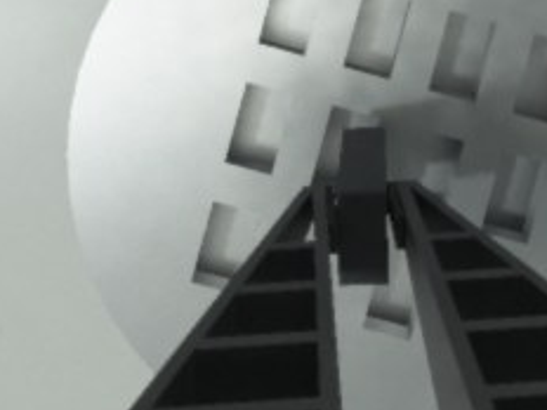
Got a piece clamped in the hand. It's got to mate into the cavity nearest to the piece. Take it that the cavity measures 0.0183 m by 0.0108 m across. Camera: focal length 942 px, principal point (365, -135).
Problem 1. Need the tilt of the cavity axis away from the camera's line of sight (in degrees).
16.1
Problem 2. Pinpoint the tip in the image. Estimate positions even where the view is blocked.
(365, 165)
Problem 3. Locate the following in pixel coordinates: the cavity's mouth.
(344, 151)
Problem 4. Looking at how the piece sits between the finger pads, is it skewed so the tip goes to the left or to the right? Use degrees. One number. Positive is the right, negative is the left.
+4.8
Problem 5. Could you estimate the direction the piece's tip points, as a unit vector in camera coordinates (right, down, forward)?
[0.01, -0.02, 1.00]
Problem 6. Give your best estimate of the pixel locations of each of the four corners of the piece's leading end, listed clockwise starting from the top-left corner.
(345, 129), (383, 128), (385, 201), (347, 202)
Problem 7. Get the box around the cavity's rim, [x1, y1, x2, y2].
[309, 104, 379, 198]
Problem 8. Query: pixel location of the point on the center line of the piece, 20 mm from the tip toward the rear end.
(363, 201)
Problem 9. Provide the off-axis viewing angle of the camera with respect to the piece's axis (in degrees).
18.7
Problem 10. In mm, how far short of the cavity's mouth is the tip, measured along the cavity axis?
9.8 mm
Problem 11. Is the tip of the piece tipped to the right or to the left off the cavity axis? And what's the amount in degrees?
2.3° right
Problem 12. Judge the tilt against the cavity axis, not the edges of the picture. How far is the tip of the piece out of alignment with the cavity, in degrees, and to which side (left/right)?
2.3 degrees, right
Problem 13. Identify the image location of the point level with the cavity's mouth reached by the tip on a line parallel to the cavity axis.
(364, 151)
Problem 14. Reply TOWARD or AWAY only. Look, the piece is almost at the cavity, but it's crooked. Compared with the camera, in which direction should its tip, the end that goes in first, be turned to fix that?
AWAY
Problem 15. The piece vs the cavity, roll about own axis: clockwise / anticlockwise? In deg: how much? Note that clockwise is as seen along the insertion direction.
17.3° anticlockwise
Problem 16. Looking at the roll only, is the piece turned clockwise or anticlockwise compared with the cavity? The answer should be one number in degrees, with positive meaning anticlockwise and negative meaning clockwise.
+17.3
